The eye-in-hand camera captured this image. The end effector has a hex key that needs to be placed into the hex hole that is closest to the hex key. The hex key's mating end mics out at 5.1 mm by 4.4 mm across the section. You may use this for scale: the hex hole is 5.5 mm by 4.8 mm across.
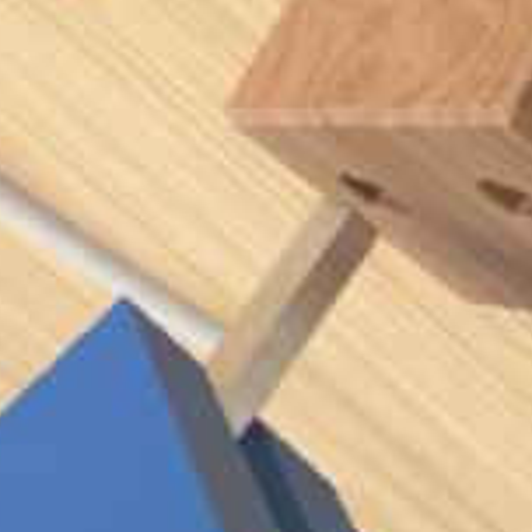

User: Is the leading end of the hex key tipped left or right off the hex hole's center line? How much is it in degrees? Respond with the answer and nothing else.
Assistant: Right, 4 degrees
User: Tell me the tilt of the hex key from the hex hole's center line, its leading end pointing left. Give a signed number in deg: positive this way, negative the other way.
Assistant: -4
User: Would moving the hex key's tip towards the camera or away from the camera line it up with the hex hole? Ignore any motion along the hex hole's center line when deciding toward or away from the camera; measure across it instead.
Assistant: Away
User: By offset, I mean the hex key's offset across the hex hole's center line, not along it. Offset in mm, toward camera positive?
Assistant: 1.6 mm
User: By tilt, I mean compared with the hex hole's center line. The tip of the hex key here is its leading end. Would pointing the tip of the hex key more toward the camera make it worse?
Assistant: No
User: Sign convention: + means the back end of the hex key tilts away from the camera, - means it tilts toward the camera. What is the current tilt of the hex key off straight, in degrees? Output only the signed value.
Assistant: -7
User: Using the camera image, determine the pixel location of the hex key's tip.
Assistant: (350,219)
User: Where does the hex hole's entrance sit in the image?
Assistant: (374,197)
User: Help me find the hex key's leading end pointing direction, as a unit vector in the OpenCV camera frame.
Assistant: [0.60, -0.75, 0.28]
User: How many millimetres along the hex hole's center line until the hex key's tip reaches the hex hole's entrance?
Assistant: 2.6 mm
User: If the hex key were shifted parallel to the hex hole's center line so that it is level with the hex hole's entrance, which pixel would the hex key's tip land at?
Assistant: (369,187)
